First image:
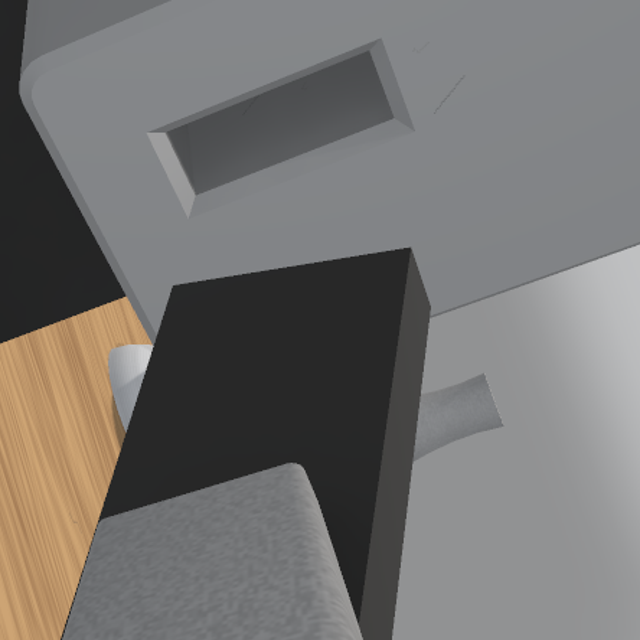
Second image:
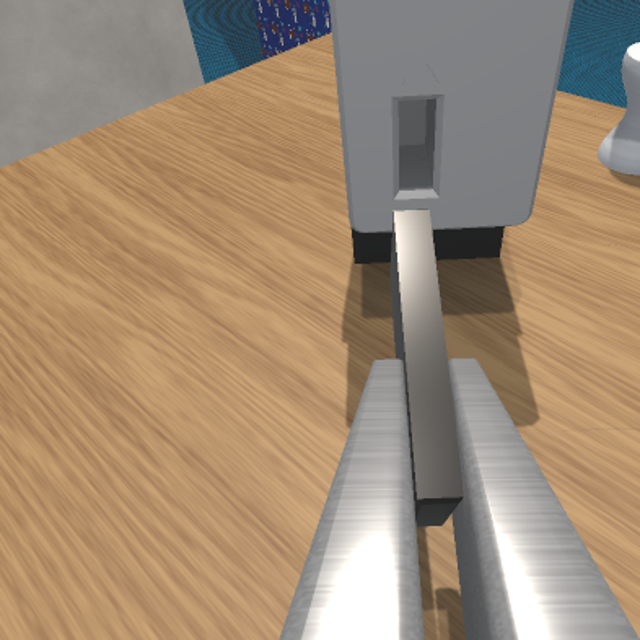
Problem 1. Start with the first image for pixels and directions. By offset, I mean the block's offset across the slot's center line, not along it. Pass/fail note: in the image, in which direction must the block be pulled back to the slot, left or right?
Right
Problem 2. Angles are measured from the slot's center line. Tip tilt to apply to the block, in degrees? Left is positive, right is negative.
+15°
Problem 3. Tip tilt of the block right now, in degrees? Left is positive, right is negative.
-15°
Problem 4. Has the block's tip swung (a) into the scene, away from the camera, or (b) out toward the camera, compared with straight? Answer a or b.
b
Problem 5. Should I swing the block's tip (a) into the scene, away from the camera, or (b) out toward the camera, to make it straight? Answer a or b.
a
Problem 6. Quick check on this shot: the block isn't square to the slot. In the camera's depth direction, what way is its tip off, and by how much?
Toward the camera, 4°
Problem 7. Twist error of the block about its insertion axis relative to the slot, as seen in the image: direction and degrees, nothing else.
clockwise 2°
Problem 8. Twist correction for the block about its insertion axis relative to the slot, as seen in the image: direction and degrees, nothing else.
counterclockwise 2°
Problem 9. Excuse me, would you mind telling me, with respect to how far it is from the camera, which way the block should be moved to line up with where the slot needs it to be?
Farther from the camera
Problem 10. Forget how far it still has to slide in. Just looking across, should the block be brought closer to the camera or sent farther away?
farther away
